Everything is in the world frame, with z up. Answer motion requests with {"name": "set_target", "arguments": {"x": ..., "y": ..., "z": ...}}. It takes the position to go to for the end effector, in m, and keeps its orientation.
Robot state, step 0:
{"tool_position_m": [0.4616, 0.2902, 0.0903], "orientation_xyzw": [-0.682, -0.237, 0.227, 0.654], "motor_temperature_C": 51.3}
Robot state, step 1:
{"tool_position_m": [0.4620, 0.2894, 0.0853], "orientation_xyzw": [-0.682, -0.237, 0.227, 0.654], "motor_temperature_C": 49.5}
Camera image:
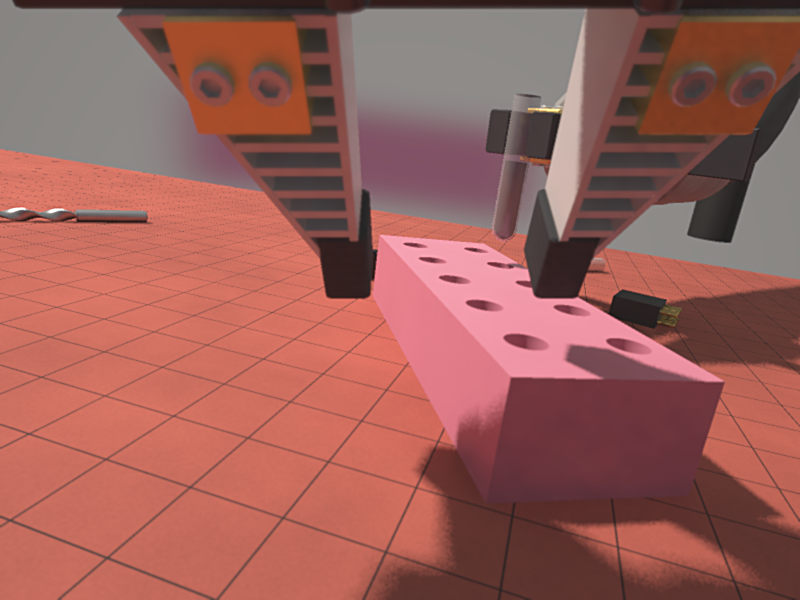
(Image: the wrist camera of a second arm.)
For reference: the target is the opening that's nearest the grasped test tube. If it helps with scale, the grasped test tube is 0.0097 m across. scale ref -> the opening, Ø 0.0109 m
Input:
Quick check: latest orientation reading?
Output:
[-0.682, -0.237, 0.227, 0.654]
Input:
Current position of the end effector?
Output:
[0.4620, 0.2894, 0.0853]
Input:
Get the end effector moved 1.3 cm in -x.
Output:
{"name": "set_target", "arguments": {"x": 0.4490, "y": 0.2894, "z": 0.0853}}
